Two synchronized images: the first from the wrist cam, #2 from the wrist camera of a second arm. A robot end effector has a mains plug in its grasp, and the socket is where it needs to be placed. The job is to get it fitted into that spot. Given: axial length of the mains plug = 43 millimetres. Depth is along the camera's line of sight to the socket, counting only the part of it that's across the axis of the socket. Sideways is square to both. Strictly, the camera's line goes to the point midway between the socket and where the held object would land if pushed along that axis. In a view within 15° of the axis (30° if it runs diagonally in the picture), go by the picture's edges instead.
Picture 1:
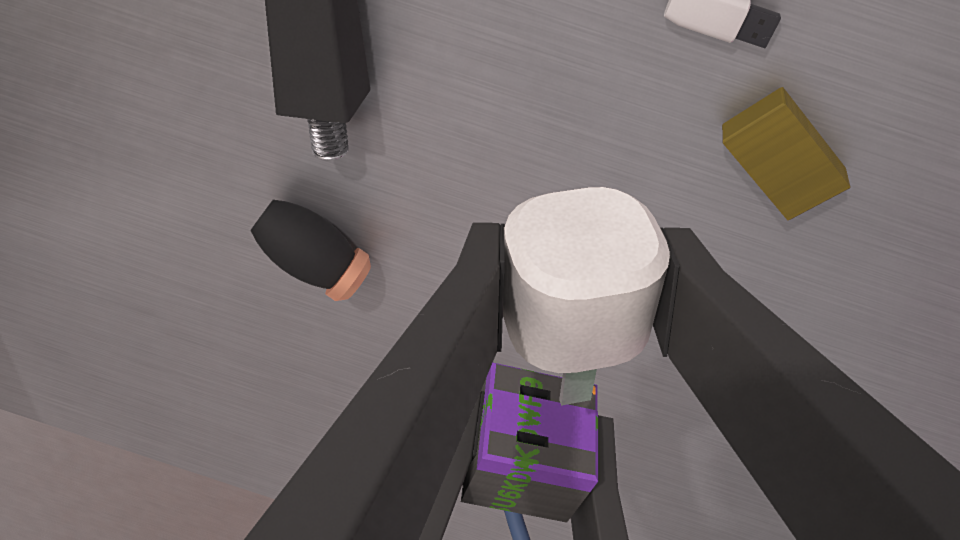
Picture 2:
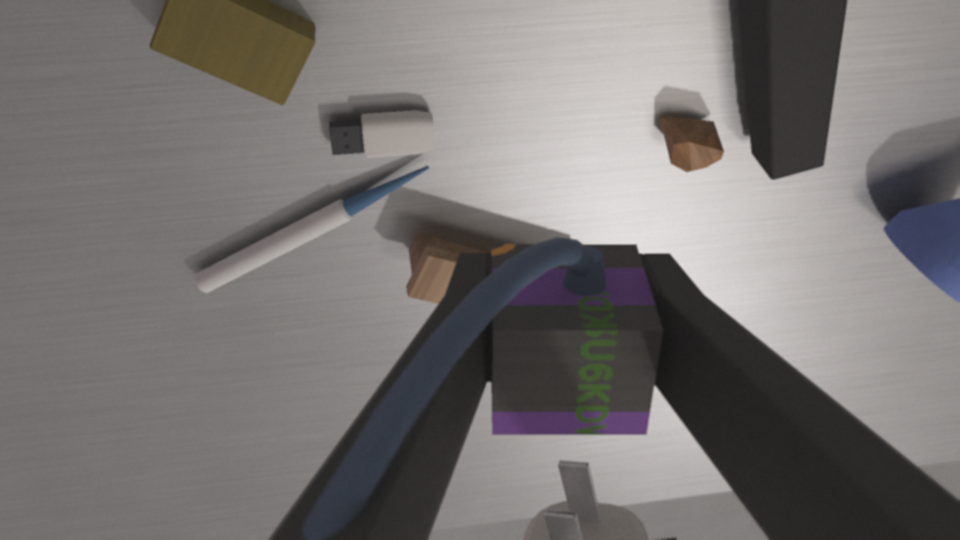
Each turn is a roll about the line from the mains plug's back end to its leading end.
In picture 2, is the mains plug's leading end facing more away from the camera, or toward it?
toward
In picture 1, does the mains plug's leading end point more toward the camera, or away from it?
away
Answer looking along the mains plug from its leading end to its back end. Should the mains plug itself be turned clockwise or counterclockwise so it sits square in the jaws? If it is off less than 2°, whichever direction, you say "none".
counterclockwise
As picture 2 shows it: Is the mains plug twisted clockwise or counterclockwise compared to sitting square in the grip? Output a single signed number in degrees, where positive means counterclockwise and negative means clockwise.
-14
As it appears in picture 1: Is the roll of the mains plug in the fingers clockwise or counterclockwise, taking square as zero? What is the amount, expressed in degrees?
14° counterclockwise
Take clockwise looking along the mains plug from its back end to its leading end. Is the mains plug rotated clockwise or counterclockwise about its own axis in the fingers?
counterclockwise
